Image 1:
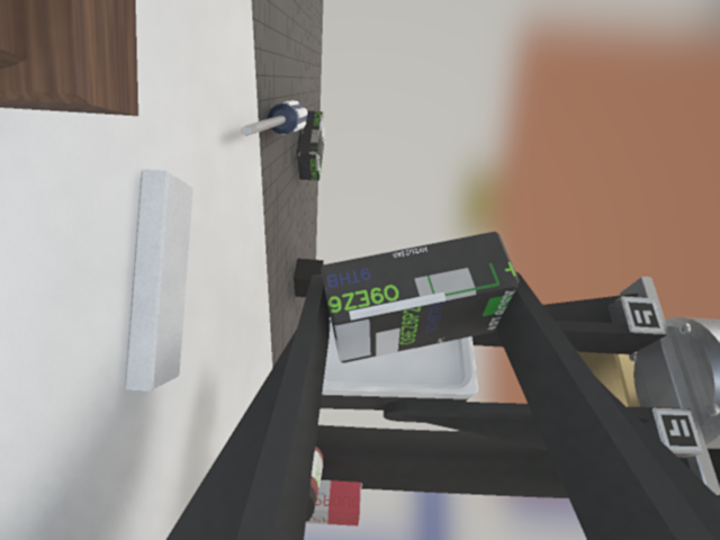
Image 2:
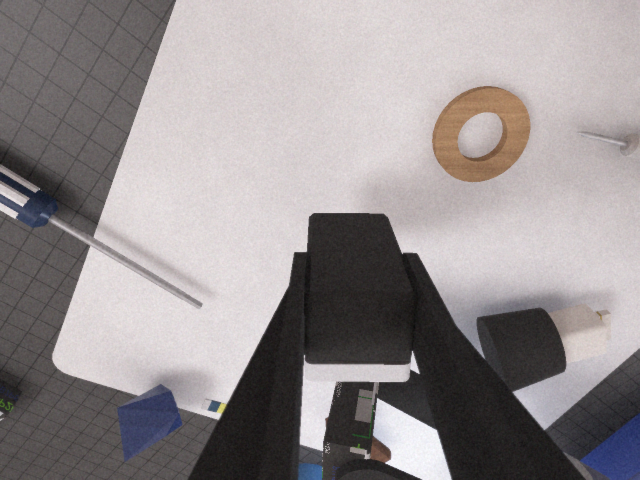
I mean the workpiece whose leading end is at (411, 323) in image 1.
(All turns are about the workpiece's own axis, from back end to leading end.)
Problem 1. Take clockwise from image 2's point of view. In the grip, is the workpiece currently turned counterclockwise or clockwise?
clockwise

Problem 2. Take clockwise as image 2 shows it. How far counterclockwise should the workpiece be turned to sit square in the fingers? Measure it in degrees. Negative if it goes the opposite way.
+12

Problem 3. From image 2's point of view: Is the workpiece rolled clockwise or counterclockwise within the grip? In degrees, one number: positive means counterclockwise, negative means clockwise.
-12

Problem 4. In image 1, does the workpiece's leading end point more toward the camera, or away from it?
away
